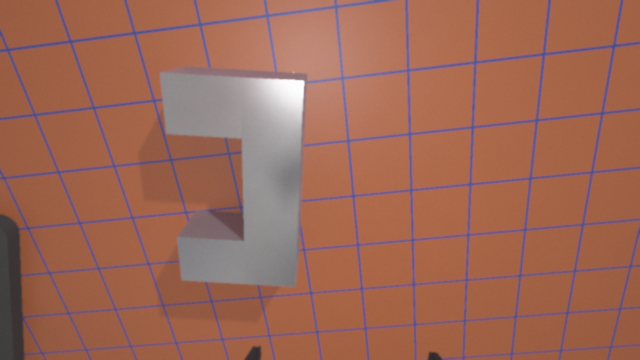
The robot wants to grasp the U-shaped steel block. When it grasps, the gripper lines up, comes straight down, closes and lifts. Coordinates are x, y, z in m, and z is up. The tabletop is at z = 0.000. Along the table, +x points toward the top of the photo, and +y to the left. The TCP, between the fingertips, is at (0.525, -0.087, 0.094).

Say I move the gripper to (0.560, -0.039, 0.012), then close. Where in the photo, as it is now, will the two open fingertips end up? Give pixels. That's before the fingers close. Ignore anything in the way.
(195, 178) and (309, 181)

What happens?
It's held firmly, and lifts cleanly.
